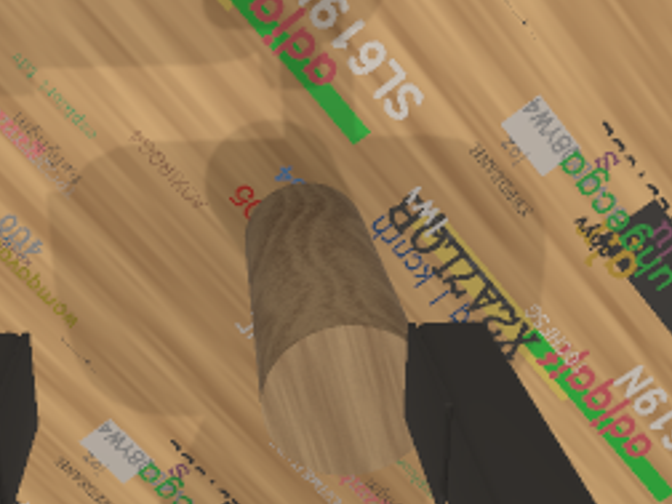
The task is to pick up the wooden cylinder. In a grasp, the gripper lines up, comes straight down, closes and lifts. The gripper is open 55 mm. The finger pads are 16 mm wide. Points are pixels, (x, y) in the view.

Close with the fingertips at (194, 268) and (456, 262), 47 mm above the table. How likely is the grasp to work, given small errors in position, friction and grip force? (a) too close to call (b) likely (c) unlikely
a
